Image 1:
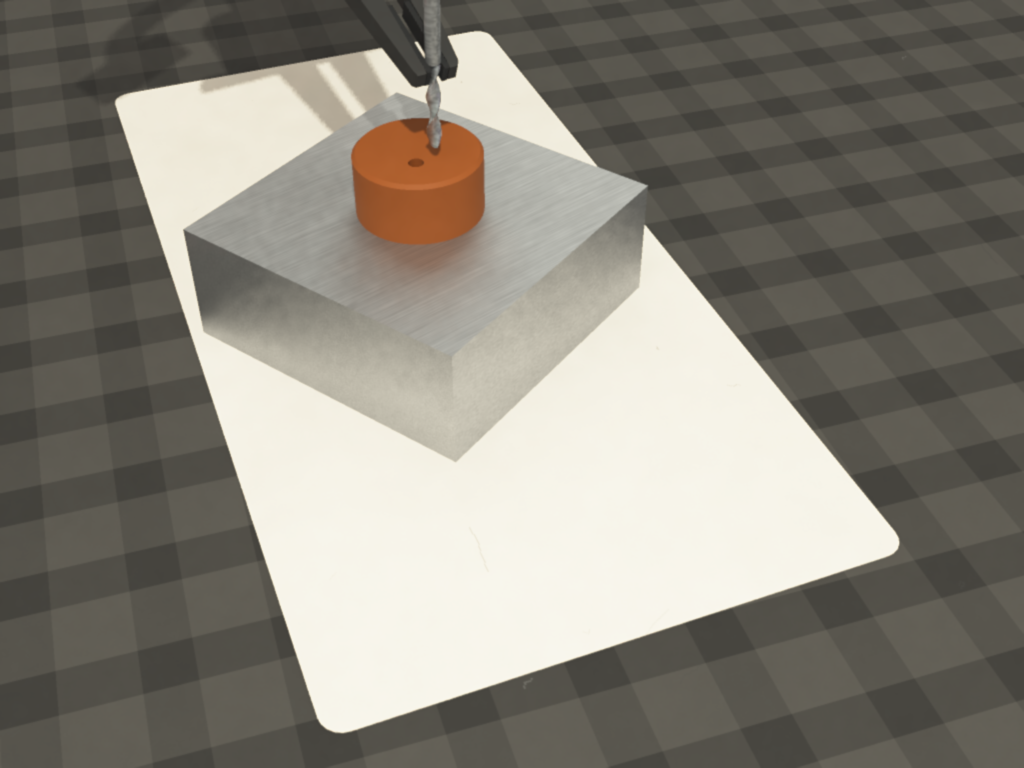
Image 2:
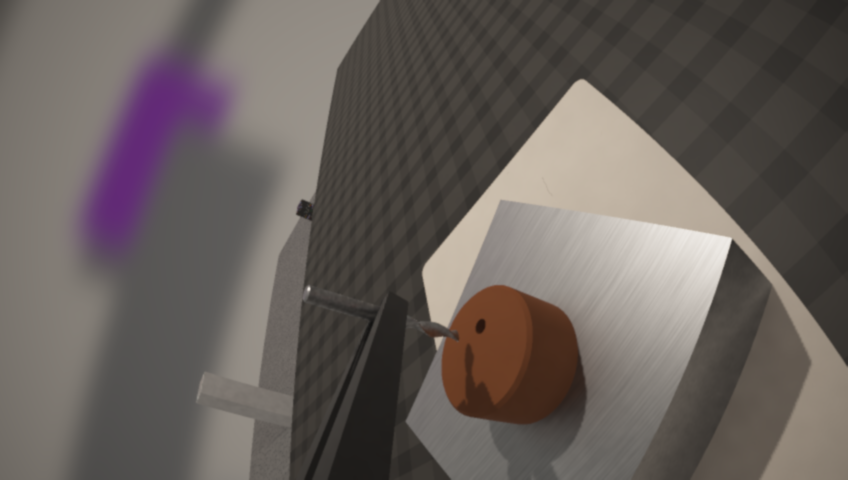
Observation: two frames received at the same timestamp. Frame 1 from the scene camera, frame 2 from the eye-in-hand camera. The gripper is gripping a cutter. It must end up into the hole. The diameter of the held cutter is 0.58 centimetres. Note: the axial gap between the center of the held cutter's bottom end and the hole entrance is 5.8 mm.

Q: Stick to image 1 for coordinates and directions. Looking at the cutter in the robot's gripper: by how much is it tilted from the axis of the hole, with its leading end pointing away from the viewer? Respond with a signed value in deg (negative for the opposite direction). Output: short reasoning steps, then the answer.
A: If it were straight, the cutter would be seen about 59° from end-on
It's seen about 60° from end-on
Its rear end leans 60 - 59 = 1° away from the viewer, so its leading end points toward the viewer
Answer: -1
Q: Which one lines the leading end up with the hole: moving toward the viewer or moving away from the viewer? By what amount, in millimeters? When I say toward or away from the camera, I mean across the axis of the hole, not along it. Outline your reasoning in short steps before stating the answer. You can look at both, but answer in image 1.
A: Image 1: leading end at [434, 144], hole at [416, 162]
Image 2: leading end at [456, 335], hole at [480, 326]
Let g be the gap along the axis, d the offset away from image 1's camera, and s the offset to the right in image 1
s ≈ 7.1 mm
In image 1 it looks 6.5 mm out along the axis: 0.85 g + 0.53 d = 6.5
In image 2 it looks 6.2 mm across the axis (down is positive): 0.85 d + 0.52 s = 6.2
Solving: g = 5.8 mm, d = 3.0 mm
Answer: 3.0 mm toward
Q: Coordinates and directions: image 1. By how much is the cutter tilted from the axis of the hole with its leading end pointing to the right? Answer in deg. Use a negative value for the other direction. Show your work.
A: Leading end at [434, 144]
50 mm back along its center line: [432, 18]
If it were straight, that would be at [428, 20]
The difference has a component of 3.6 px to the right
At about 2.86 px/mm, that's 3.6 / 2.86 = 1.3 mm
Its rear end leans asin(1.3 / 50) = 1° that way, so its leading end points to the left
Answer: -1
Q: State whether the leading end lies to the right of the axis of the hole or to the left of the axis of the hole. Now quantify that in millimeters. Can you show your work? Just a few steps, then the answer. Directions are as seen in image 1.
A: Leading end at [434, 144], hole at [416, 162]
Gap along the axis ≈ 5.8 mm
Pushed straight in, it lands at [434, 157]
Its miss has a component of 18.8 px to the right
Scale that way ≈ 2.66 px/mm
Offset = 18.8 / 2.66 = 7.1 mm
Answer: 7.1 mm right
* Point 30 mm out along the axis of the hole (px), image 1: [412, 91]
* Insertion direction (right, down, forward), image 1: [0.00, 0.75, 0.67]
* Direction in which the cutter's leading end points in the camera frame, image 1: [-0.03, 0.76, 0.65]
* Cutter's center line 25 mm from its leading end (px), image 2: [399, 320]
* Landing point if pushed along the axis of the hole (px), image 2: [468, 339]
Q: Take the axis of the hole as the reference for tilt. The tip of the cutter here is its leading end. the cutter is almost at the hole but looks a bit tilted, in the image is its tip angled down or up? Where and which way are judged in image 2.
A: its tip is angled up.
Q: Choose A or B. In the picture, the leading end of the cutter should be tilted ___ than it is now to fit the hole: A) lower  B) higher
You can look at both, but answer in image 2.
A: A
